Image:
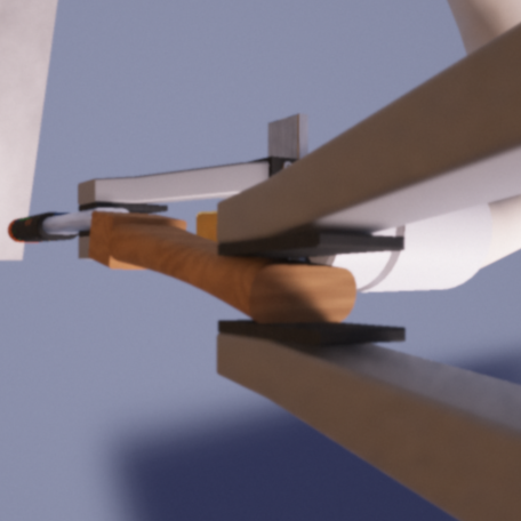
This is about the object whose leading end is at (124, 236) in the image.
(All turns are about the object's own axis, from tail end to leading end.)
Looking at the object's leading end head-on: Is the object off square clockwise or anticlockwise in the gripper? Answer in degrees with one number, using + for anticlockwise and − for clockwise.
0
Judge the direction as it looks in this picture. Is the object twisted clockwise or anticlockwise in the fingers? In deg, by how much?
0°
